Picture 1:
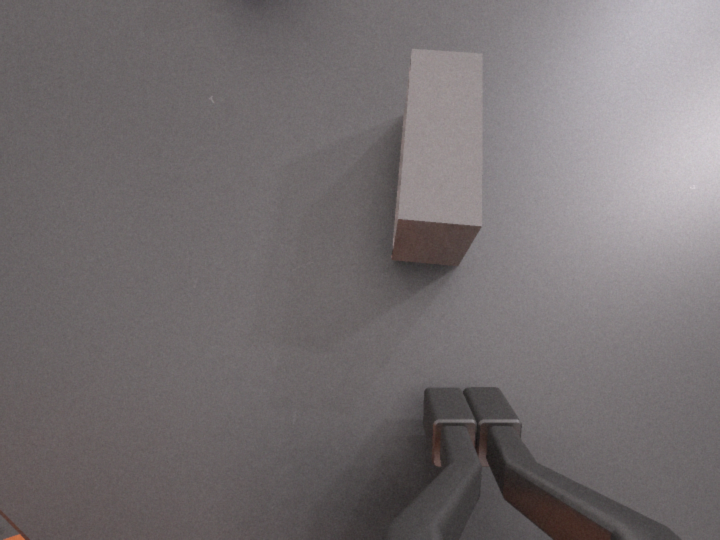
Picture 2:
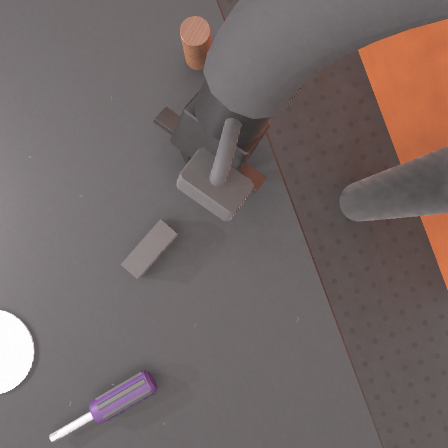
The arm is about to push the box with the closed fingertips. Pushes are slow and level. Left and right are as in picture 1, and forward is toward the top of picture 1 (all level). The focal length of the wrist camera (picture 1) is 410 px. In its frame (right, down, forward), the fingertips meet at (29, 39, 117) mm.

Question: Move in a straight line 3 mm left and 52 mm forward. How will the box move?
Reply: It slides along with almost no turn.
